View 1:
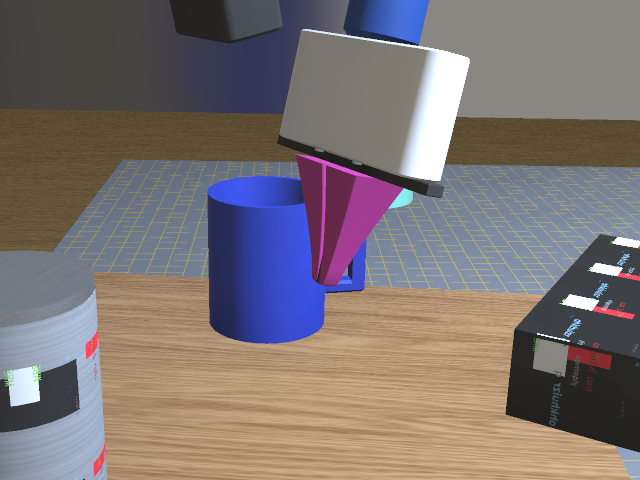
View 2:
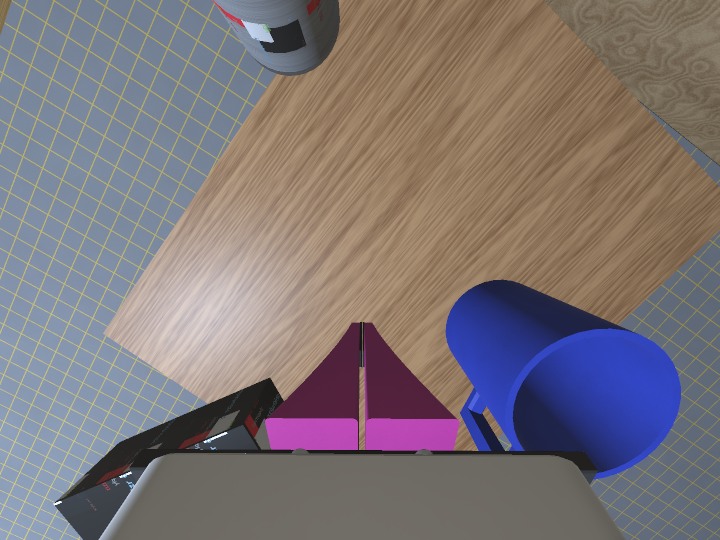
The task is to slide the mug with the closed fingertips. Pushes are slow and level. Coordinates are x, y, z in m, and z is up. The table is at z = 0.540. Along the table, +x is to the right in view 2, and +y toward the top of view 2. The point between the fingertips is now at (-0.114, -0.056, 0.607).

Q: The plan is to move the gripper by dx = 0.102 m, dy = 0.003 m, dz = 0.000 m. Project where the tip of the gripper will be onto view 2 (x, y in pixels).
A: (558, 324)

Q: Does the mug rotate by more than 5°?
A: Yes.

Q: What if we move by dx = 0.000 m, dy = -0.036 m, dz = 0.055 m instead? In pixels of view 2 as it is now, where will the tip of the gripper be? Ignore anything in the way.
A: (361, 488)

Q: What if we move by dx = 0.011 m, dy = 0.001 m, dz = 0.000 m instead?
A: (382, 328)

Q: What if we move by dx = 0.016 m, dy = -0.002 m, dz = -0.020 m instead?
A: (389, 318)

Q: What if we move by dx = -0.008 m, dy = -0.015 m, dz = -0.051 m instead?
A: (350, 320)

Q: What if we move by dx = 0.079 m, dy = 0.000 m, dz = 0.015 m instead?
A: (529, 342)

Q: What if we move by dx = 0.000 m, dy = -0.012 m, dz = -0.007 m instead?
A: (362, 345)

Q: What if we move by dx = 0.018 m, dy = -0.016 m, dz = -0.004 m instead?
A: (394, 353)

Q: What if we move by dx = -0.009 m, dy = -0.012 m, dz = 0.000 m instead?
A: (345, 350)
